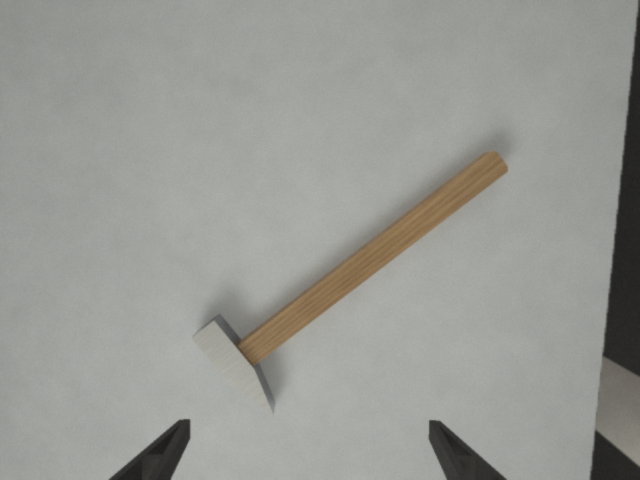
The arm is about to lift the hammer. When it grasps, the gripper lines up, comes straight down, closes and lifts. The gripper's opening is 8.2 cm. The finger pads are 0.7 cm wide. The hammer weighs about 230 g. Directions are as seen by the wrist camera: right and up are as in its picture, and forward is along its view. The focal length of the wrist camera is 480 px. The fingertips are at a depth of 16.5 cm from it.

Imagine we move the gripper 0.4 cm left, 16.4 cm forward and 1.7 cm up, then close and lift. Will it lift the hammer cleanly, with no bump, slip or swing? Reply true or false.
false
